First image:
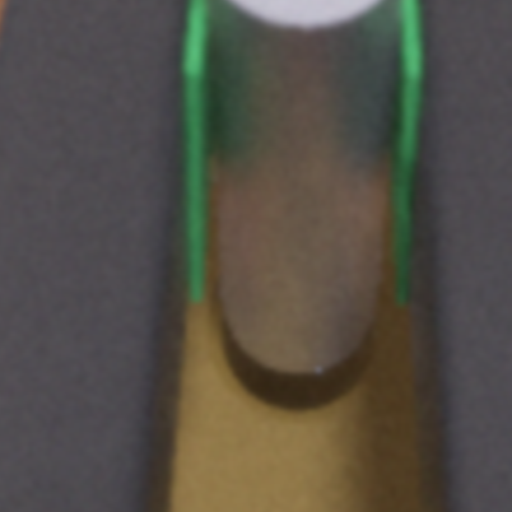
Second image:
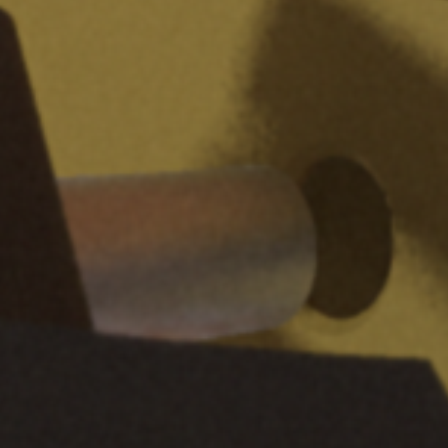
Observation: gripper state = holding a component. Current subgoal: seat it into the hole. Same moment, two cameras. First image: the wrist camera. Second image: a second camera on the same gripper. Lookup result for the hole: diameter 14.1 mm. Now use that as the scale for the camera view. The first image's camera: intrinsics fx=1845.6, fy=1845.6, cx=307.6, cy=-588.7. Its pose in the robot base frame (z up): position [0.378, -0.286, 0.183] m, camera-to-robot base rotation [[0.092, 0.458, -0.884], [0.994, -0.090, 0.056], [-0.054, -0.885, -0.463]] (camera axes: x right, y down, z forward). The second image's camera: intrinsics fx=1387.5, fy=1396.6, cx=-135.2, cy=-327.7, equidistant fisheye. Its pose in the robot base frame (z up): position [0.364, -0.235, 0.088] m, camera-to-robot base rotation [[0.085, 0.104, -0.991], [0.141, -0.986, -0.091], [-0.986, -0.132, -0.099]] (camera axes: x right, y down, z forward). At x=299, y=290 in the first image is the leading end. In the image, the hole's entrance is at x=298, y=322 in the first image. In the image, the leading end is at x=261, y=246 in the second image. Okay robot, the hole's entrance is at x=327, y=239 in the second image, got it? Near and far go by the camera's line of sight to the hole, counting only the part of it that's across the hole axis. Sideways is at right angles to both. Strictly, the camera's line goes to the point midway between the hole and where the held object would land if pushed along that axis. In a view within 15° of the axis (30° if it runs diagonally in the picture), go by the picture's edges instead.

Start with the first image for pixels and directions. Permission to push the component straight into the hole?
Yes. It's lined up and straight, so guide it straight in.
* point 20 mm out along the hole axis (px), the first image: x=299, y=229
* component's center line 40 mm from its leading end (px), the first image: x=302, y=71
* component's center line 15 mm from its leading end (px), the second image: x=106, y=263
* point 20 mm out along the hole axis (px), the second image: x=131, y=261
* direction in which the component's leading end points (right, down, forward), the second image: [0.92, 0.13, 0.38]
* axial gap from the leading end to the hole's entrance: 7 mm
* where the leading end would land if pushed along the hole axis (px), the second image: x=327, y=238
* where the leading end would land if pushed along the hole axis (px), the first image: x=298, y=322
